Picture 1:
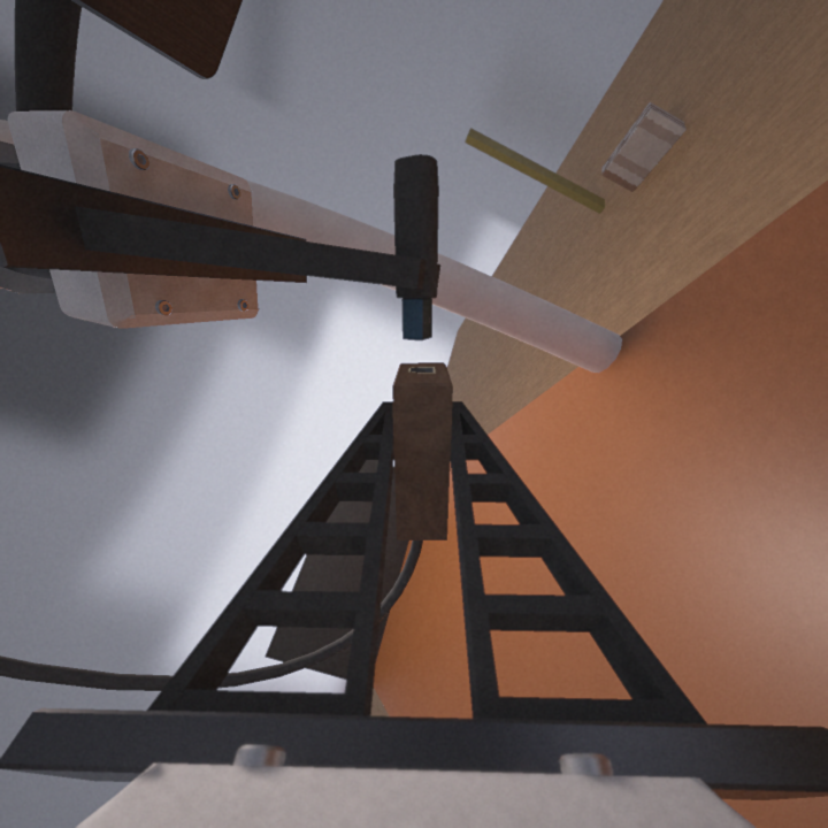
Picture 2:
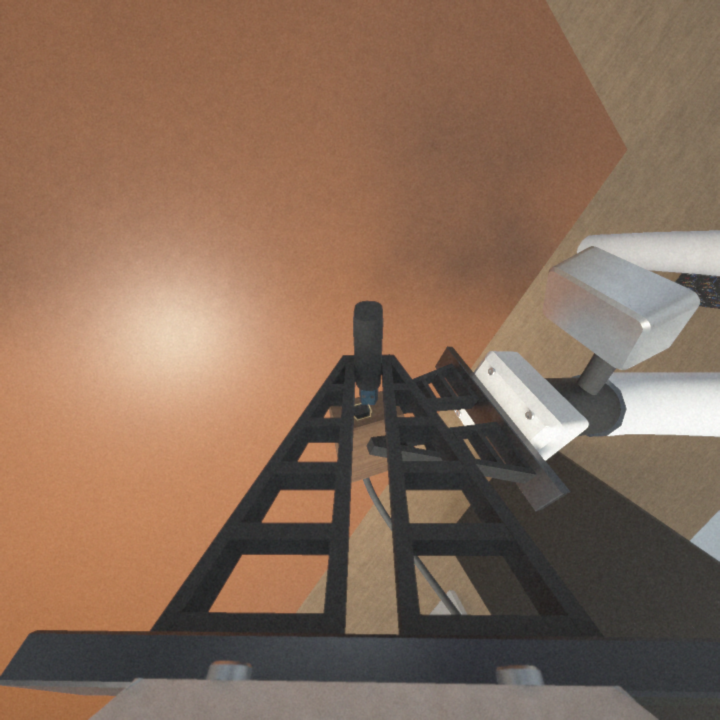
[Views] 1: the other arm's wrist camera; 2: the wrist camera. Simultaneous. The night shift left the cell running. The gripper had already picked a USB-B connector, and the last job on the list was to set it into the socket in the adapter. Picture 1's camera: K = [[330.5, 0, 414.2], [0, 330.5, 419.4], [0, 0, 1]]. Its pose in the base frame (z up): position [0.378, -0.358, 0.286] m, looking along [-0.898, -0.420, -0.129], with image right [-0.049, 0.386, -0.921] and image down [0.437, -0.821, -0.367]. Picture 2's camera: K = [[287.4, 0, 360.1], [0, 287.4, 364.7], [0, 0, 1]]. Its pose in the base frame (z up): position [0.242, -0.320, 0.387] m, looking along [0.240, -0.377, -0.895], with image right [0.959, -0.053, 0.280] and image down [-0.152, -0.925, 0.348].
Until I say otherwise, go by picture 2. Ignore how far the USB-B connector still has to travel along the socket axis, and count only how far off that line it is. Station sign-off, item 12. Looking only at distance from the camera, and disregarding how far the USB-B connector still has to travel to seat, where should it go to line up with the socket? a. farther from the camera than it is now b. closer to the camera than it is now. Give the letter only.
a
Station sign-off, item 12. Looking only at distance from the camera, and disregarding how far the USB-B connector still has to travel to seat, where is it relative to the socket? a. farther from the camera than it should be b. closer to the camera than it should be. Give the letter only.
b
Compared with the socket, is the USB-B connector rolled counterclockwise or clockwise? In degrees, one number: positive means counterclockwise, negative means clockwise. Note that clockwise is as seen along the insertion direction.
-23
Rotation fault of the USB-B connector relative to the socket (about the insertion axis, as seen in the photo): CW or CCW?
CW
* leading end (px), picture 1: x=416, y=339
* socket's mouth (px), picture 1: x=422, y=370
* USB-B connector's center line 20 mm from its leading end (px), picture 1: x=416, y=269
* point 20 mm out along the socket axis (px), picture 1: x=422, y=306
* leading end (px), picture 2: x=368, y=398
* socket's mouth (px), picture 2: x=361, y=411
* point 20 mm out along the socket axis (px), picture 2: x=360, y=383
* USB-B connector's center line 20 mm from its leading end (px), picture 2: x=368, y=366
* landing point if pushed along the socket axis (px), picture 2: x=368, y=412
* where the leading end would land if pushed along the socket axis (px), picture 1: x=416, y=372
